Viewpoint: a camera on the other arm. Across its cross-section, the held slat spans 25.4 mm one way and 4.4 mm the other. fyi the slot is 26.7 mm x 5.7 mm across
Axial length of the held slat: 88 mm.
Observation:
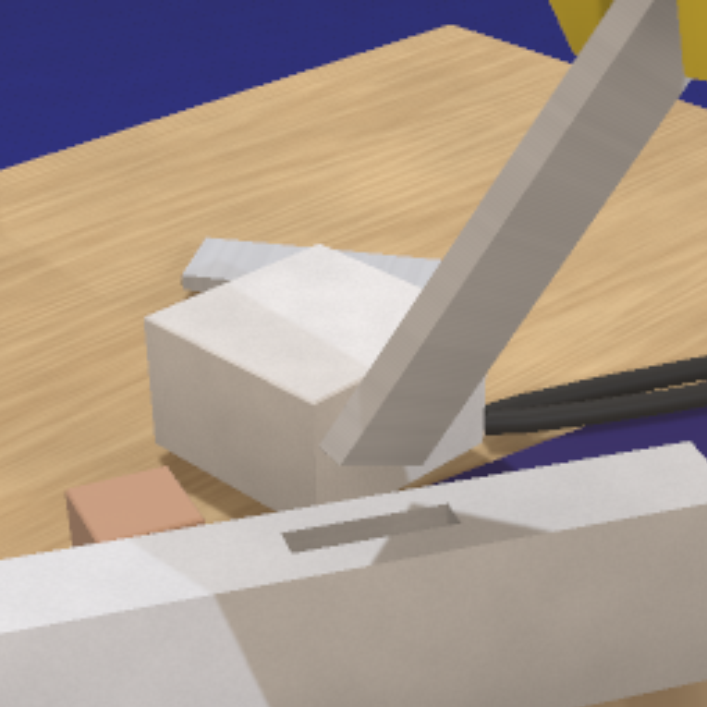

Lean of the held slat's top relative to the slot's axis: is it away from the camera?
Yes
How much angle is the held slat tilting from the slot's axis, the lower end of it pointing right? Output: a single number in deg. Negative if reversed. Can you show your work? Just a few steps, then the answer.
Lower end at [371, 457]
50 mm back along its center line: [570, 165]
If it were straight, that would be at [371, 122]
The difference has a component of 204.4 px right
At about 7.57 px/mm, that's 204.4 / 7.57 = 27.0 mm
Its top leans asin(27.0 / 50) = 33° that way, so its lower end points left
So: -33
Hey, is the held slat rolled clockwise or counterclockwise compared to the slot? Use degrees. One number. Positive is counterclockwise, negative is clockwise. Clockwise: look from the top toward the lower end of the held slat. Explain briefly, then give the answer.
Across its lower end, its midline runs from [361, 448] to [382, 466]
Matched to the slot, that would run from [367, 449] to [376, 465]
So it's rolled about 34° counterclockwise
So: 34
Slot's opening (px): [371, 528]
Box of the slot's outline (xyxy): [281, 503, 461, 553]
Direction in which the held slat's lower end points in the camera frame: [-0.55, 0.75, 0.36]
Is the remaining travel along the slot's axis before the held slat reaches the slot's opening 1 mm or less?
No
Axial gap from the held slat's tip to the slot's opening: 12.5 mm
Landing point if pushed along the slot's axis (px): [371, 528]
